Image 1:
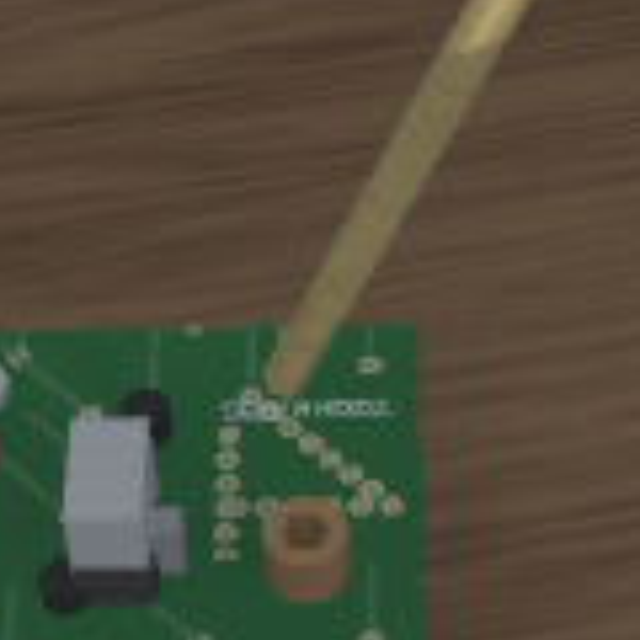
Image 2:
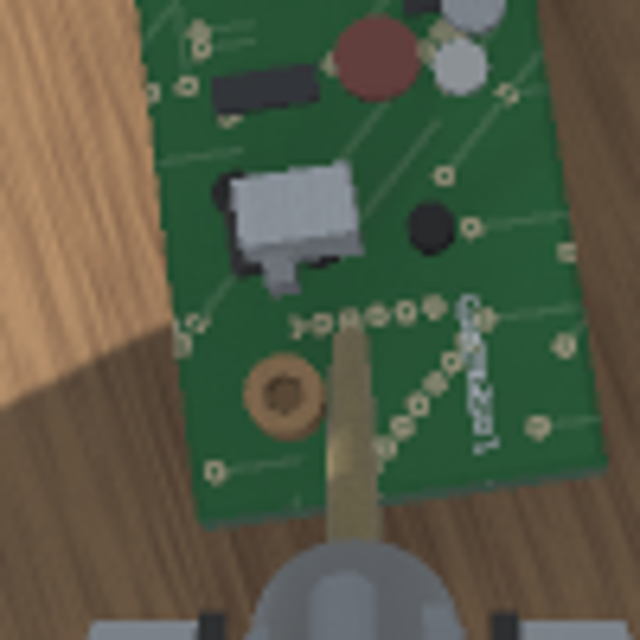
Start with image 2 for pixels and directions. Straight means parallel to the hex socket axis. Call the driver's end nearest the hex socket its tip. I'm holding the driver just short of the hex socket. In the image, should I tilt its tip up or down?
Down
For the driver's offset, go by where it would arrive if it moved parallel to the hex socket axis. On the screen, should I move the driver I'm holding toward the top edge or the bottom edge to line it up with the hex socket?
bottom
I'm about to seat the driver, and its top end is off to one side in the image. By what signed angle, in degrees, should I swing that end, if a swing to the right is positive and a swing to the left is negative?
-4°
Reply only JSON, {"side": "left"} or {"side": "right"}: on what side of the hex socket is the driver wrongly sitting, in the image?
{"side": "right"}
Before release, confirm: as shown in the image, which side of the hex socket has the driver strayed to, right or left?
Right
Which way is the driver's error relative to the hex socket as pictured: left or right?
Right
